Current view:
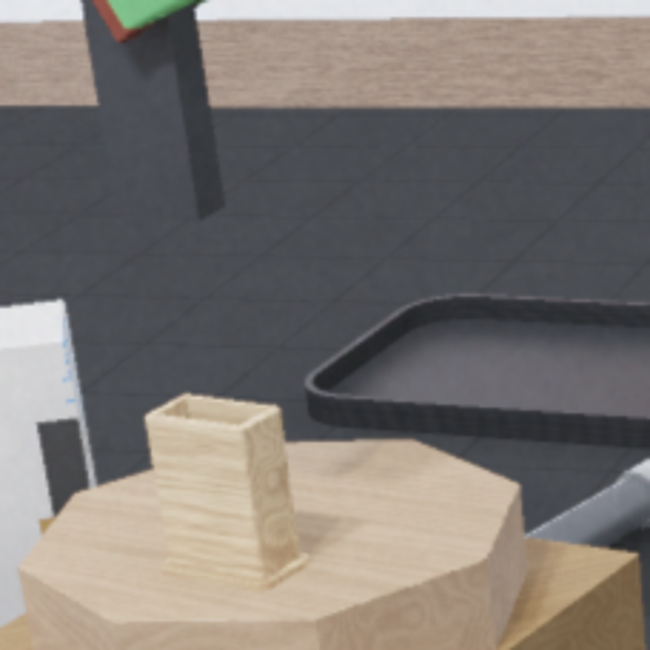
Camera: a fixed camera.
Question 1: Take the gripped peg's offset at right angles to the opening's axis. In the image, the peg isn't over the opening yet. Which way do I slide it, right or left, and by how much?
Right, 2 mm
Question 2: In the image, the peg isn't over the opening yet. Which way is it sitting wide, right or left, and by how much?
Left, 2 mm
